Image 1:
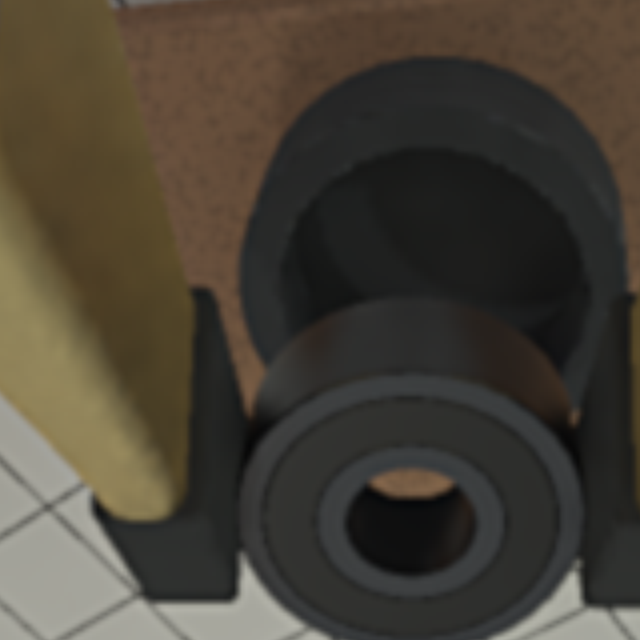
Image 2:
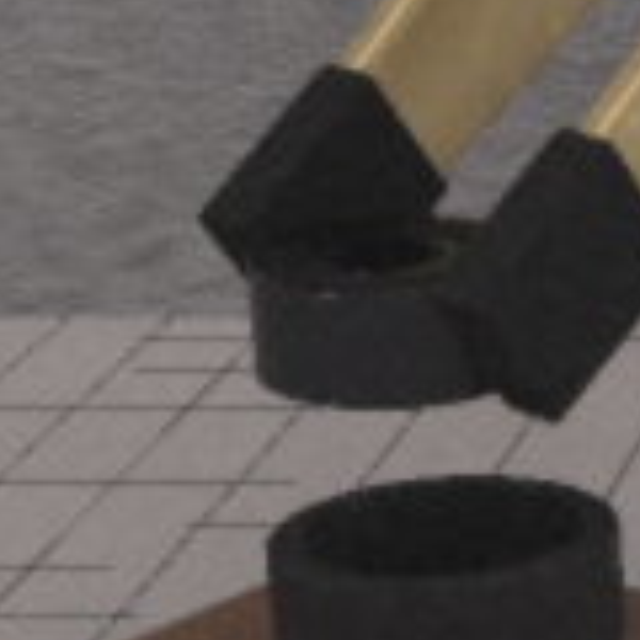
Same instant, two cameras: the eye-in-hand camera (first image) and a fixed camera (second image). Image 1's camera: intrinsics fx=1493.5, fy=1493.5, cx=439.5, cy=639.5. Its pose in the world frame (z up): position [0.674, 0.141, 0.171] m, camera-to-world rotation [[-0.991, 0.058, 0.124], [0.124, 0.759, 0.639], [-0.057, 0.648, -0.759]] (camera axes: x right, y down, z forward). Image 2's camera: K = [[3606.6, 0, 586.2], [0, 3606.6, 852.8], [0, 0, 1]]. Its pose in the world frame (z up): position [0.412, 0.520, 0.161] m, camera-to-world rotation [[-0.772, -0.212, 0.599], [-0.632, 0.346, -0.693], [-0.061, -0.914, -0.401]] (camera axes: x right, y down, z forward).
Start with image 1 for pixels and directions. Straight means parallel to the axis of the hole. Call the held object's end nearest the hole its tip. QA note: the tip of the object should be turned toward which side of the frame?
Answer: Right
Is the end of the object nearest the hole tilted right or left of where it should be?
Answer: left
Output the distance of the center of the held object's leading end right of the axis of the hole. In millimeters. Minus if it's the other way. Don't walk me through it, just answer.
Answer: -0.2
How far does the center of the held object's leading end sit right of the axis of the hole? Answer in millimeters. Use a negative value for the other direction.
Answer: -0.2
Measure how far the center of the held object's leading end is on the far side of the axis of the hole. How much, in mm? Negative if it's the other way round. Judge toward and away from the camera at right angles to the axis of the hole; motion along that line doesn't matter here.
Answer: 4.8
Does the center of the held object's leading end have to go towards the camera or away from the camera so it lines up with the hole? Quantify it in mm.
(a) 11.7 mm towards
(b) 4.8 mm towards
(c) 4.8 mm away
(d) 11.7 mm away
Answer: b
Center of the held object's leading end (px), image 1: [412, 445]
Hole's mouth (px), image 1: [432, 300]
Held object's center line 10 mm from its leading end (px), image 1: [411, 504]
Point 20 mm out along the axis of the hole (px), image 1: [419, 397]
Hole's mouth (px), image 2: [442, 529]
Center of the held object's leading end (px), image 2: [393, 364]
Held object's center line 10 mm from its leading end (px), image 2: [389, 281]
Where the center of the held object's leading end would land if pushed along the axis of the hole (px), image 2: [408, 538]
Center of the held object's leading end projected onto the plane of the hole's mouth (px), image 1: [425, 339]
